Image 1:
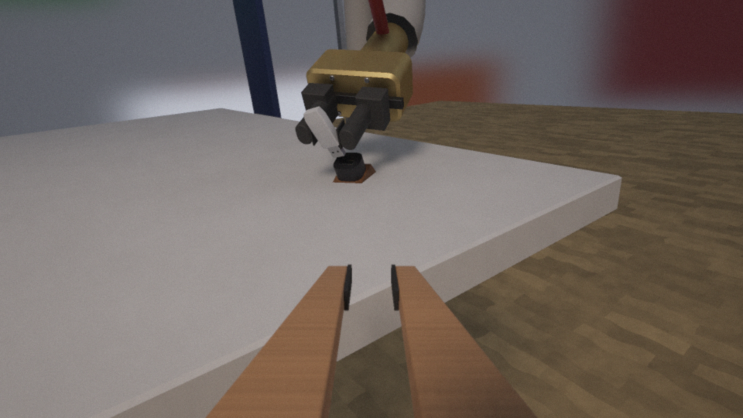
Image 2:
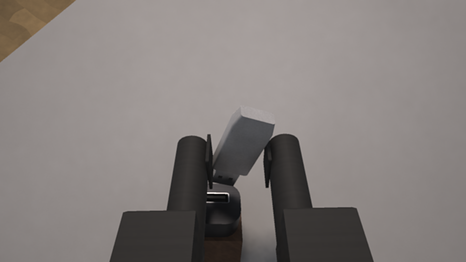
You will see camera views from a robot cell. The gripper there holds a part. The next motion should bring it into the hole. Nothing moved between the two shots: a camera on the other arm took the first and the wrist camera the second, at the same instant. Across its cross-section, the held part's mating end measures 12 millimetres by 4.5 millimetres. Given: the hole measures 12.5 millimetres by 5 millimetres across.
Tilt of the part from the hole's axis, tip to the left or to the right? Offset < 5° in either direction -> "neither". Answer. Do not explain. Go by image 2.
Left
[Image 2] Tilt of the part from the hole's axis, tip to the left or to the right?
Left
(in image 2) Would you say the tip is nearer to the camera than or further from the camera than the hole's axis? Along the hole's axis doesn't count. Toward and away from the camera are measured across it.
Further
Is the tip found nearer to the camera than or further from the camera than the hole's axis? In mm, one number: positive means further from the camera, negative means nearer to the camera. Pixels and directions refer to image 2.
3.5
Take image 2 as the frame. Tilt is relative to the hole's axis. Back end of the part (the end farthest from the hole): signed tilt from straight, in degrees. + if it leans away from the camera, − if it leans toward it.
2°
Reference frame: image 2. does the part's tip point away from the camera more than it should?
no
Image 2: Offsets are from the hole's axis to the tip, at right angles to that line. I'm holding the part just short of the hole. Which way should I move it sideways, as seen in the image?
Left.
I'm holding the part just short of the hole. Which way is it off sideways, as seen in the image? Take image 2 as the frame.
Right.
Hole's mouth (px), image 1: (346, 162)
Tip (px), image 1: (339, 155)
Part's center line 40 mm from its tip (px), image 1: (315, 117)
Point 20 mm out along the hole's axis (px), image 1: (340, 144)
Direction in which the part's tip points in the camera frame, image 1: [0.44, 0.69, 0.58]
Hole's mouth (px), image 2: (216, 197)
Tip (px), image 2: (221, 180)
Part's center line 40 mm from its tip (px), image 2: (251, 125)
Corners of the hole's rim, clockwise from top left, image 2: (204, 193), (228, 193), (228, 202), (203, 201)
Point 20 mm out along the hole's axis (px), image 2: (218, 174)
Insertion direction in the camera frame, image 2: [-0.10, 0.69, 0.72]
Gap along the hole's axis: 10.6 mm
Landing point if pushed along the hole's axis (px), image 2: (220, 192)
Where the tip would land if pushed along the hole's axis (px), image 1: (343, 164)
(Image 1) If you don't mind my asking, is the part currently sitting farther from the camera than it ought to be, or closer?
closer
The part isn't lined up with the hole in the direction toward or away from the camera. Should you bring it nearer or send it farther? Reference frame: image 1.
Farther
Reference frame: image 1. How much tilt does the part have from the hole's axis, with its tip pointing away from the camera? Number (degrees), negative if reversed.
-7
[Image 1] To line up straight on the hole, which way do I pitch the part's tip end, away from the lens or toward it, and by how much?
Away from the lens, 7°
